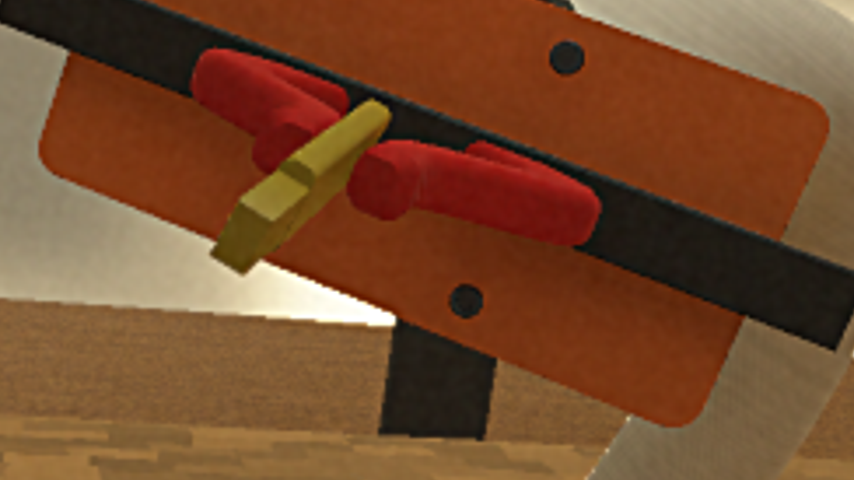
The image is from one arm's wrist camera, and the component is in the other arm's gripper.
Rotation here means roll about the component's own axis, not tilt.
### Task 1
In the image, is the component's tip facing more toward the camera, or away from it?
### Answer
toward
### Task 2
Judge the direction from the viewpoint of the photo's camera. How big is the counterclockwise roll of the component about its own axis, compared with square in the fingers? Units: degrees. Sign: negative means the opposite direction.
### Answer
-10
